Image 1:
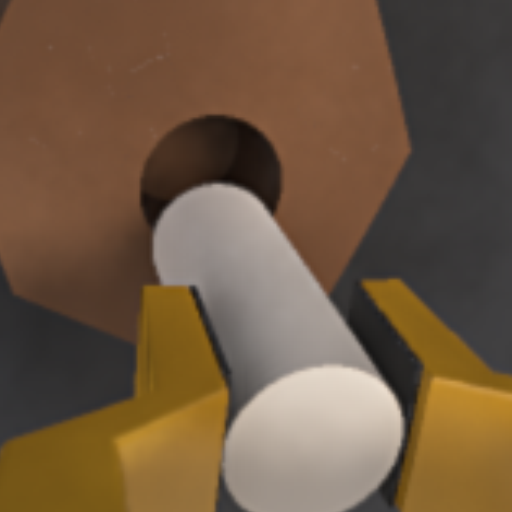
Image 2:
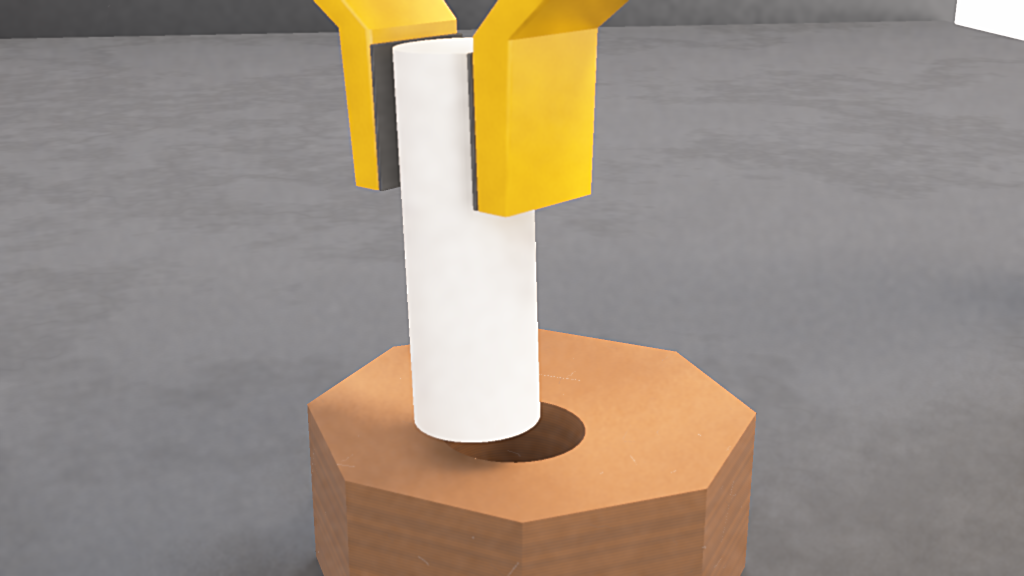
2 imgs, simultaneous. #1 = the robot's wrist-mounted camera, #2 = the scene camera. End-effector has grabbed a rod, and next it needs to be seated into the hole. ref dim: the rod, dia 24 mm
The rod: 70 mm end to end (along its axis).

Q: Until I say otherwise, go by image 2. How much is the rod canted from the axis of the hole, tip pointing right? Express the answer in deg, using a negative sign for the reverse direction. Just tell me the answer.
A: +2
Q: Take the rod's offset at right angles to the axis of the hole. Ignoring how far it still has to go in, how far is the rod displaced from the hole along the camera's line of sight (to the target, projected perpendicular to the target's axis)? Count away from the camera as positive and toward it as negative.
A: -6 mm
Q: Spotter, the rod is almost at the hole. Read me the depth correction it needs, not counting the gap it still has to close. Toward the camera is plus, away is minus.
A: -6 mm
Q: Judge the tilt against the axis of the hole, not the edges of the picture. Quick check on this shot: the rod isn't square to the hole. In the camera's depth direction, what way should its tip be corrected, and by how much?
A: Away from the camera, 2°
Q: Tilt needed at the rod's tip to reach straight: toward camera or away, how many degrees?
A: Away, 2°
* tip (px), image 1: x=214, y=244
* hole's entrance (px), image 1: x=212, y=187
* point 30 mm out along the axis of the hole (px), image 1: x=253, y=244
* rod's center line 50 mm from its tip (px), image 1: x=277, y=372
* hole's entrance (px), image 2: x=512, y=429
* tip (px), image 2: x=477, y=415
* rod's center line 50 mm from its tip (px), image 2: x=466, y=158
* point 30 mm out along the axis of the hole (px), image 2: x=513, y=286
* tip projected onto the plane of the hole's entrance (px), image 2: x=477, y=443
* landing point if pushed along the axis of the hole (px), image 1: x=207, y=233
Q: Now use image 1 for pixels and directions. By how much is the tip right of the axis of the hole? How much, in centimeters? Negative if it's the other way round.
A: 0.0
